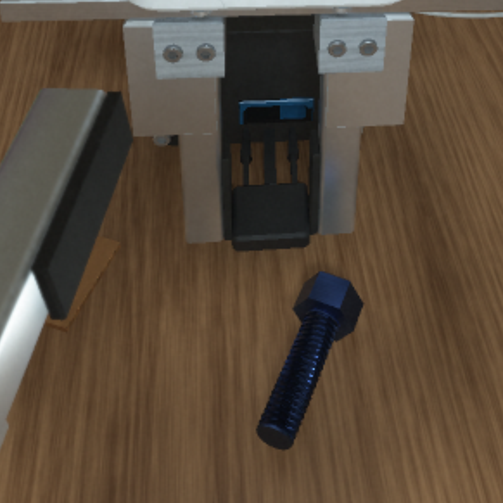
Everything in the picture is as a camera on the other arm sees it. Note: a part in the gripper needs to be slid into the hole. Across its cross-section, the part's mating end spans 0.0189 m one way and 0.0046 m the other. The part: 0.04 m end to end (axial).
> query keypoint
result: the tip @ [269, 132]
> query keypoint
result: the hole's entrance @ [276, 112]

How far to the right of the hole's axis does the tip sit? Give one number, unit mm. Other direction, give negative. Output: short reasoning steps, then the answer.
Tip at [269, 132], hole at [276, 112]
Gap along the axis ≈ 3.9 mm
Pushed straight in, it lands at [268, 123]
Its miss has a component of 8.0 px to the left
Scale that way ≈ 3.02 px/mm
Offset = 8.0 / 3.02 = 2.6 mm
So: -2.6
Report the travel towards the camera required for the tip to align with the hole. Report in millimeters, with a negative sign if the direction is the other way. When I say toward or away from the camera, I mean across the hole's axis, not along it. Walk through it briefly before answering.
Tip at [269, 132], hole at [276, 112]
Gap along the axis ≈ 3.9 mm
Pushed straight in, it lands at [268, 123]
Its miss has a component of 10.4 px further from the camera
Scale that way ≈ 2.16 px/mm
Offset = 10.4 / 2.16 = 4.8 mm
So: 4.8
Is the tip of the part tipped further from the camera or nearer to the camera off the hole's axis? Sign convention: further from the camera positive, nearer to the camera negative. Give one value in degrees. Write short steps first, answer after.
If it were straight, the part would be seen about 46° from end-on
It's seen about 53° from end-on
Its rear end leans 53 - 46 = 7° further from the camera, so its tip points nearer to the camera
So: -7
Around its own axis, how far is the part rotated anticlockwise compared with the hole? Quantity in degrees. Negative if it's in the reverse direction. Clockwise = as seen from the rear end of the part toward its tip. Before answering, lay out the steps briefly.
Across its tip, its midline runs from [243, 133] to [294, 131]
Matched to the hole, that would run from [243, 133] to [294, 131]
So it's rolled about 0°
So: 0
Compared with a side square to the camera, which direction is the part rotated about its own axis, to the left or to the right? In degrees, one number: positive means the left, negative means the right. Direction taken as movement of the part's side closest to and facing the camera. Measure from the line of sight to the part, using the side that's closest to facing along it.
-1
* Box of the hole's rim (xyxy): [245, 104, 307, 120]
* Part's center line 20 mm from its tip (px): [270, 184]
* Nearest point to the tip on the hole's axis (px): [276, 121]
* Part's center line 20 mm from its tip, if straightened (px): [270, 179]
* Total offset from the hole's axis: 5.5 mm
